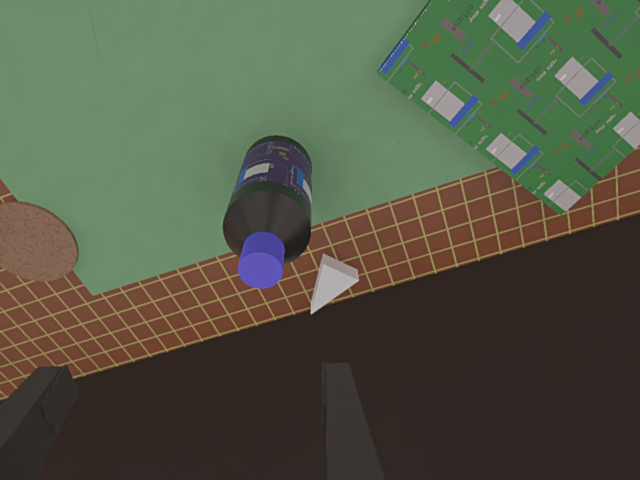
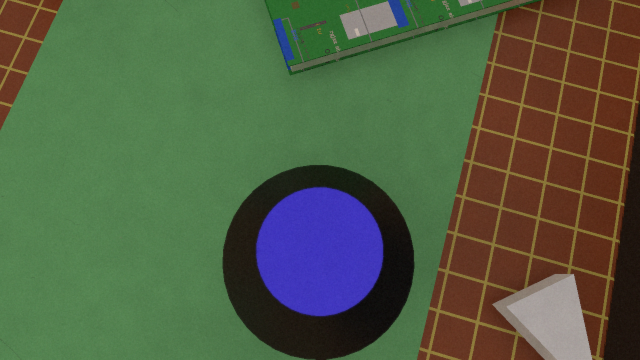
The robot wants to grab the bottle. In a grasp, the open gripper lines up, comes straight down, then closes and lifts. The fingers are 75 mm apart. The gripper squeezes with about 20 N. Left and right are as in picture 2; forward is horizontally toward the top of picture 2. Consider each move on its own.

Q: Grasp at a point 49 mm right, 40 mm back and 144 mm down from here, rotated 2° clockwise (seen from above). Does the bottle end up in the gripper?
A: Yes

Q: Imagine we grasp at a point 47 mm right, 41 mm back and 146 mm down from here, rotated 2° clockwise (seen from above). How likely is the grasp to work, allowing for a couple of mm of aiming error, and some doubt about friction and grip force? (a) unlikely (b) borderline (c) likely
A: c

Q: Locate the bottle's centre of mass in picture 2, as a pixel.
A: (317, 261)

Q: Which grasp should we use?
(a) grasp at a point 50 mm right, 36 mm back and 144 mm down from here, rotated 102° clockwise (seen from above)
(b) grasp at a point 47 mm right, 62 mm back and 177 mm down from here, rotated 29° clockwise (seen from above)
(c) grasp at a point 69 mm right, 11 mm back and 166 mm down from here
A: (a)

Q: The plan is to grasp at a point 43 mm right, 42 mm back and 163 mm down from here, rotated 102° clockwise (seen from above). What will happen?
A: It's held firmly, and lifts cleanly.

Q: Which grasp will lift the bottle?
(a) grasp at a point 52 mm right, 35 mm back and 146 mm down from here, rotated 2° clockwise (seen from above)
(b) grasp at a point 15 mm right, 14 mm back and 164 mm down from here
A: (a)

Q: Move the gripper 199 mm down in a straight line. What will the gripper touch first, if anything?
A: Nothing

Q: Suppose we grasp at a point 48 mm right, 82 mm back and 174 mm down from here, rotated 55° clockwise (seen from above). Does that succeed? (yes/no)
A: no
